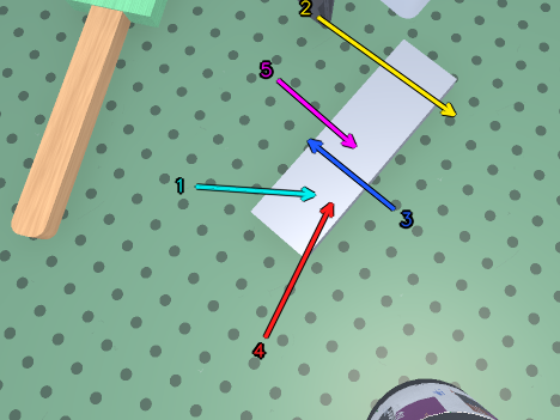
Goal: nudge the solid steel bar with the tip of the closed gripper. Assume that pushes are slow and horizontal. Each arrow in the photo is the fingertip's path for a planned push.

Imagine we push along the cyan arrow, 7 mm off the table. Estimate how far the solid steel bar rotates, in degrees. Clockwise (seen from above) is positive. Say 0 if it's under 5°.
-19
